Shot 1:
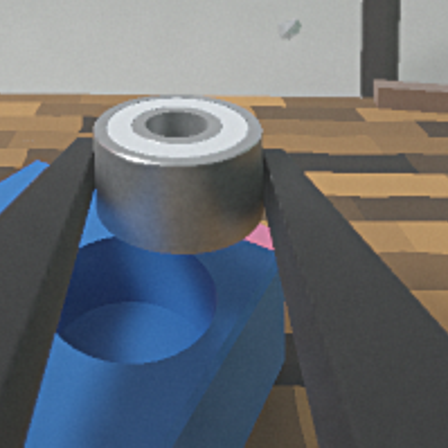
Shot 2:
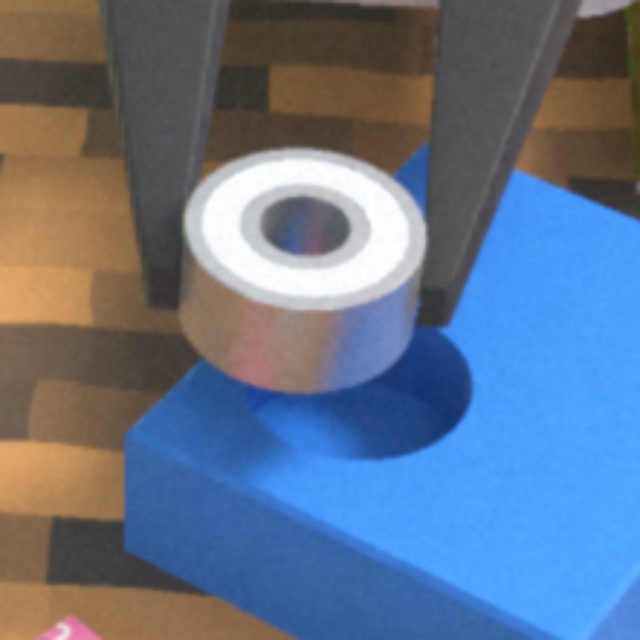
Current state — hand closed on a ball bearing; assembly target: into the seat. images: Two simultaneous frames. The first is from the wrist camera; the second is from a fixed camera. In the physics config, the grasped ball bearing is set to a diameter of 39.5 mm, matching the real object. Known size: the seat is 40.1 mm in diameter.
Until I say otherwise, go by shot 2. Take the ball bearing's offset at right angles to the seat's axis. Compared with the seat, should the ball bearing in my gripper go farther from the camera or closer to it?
It should go farther from the camera.

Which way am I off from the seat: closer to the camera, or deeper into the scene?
Closer to the camera.

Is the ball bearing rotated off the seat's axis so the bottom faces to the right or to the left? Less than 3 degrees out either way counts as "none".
none
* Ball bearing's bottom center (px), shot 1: (178, 201)
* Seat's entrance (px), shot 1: (130, 289)
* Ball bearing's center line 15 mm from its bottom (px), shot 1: (177, 138)
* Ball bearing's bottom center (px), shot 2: (296, 310)
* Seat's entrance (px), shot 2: (357, 380)
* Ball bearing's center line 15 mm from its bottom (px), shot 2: (303, 242)
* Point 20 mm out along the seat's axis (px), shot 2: (364, 292)
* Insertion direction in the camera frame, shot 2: [-0.01, 0.70, 0.71]
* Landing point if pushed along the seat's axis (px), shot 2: (291, 393)
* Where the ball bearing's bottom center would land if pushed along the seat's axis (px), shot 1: (178, 278)
